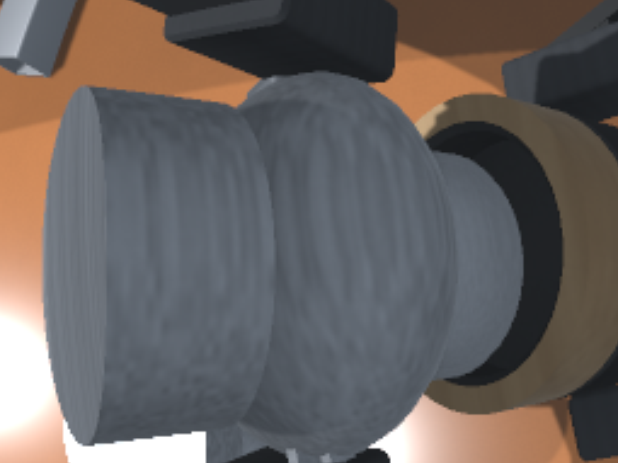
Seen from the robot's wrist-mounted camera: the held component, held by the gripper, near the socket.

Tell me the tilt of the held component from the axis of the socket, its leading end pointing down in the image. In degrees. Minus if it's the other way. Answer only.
0
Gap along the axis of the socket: 0.9 mm
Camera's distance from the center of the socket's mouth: 8.2 cm
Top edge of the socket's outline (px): (462, 130)
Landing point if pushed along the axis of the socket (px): (451, 265)
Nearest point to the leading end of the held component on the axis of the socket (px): (453, 253)
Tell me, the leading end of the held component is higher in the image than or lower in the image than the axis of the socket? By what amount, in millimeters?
1.4 mm lower
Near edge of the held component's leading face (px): (523, 267)
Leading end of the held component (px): (445, 265)
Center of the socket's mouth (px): (459, 253)
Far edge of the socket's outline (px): (385, 253)
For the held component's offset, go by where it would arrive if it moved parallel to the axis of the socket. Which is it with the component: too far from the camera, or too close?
Too far from the camera, 1.5 mm.
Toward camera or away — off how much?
1.5 mm away from the camera.
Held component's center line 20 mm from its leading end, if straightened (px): (295, 265)
